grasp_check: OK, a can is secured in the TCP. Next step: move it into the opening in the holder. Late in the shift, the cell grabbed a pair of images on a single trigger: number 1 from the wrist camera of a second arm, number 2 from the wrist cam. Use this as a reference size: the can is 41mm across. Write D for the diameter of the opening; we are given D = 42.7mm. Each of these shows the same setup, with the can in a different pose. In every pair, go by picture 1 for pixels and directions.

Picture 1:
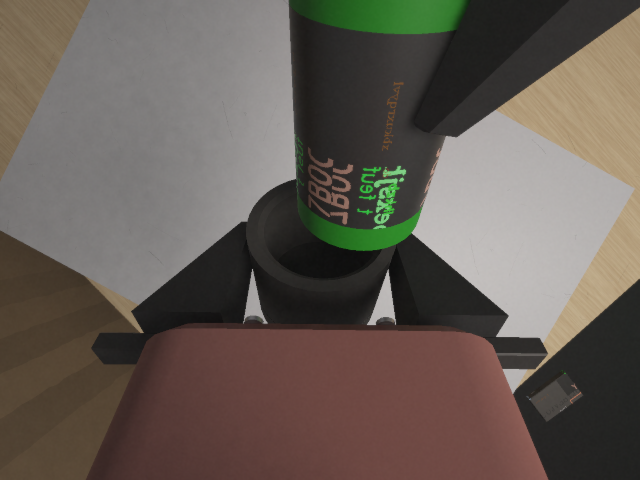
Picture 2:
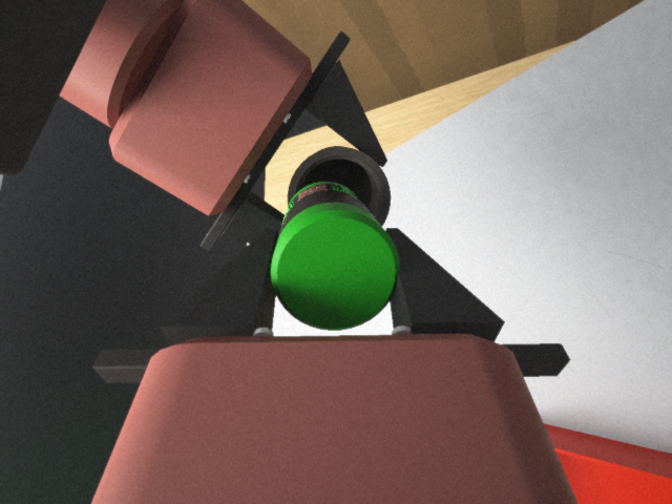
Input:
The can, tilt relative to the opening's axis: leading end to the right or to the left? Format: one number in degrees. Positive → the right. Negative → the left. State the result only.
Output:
2
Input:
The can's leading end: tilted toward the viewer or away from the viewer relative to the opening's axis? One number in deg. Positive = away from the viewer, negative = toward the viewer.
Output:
-3

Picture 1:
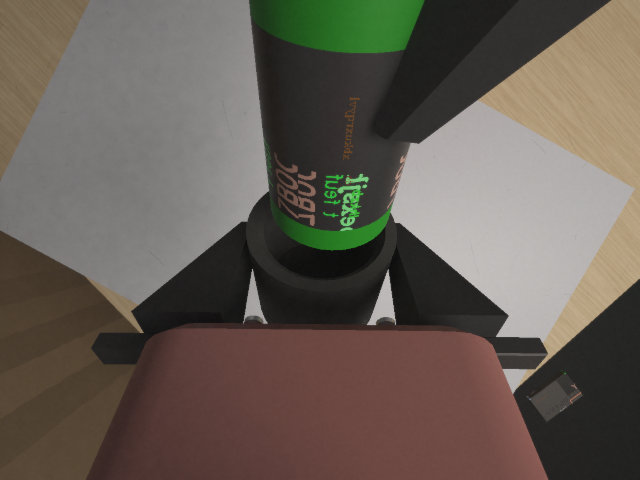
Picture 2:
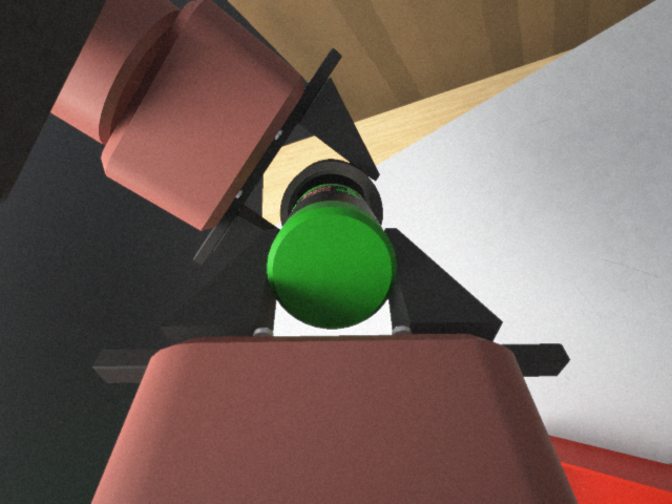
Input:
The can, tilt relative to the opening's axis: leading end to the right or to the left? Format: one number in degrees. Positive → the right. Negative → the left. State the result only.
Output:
0
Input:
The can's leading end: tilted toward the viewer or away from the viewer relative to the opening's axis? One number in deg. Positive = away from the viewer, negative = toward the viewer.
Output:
0
